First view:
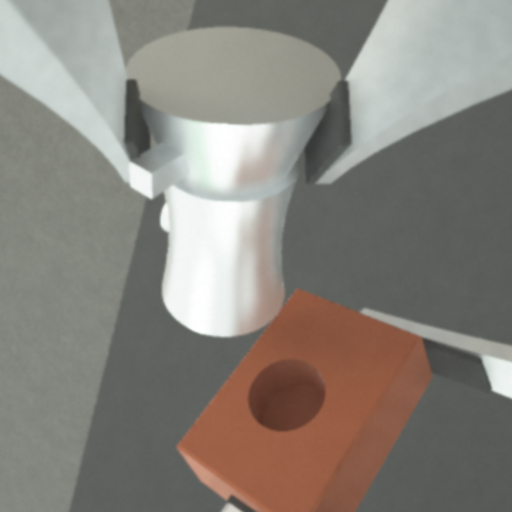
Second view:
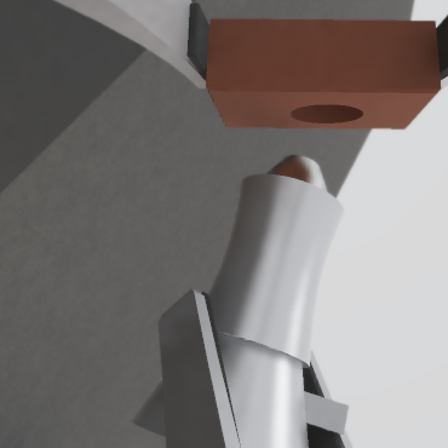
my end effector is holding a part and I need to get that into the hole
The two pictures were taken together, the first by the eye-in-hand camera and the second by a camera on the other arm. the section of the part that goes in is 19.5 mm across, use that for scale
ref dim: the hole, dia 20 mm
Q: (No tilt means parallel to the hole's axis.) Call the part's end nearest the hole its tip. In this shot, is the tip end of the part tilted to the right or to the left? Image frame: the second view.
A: It's tilted to the right.
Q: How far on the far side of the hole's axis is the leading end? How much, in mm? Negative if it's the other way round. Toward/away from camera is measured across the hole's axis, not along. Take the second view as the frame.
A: 23
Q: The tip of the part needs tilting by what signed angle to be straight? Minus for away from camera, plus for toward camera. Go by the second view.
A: +16°
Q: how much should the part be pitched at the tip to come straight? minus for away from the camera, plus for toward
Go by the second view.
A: +16°
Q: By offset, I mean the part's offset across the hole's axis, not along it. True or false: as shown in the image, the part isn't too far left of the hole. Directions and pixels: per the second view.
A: False
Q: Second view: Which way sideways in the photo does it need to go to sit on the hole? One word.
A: right
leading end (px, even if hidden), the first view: (221, 318)
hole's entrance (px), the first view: (286, 393)
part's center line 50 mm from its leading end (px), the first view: (228, 168)
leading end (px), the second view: (301, 164)
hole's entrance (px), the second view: (326, 114)
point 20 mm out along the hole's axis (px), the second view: (327, 188)
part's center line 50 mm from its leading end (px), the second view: (252, 336)
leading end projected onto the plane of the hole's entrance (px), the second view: (302, 133)
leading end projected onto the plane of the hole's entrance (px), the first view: (233, 340)
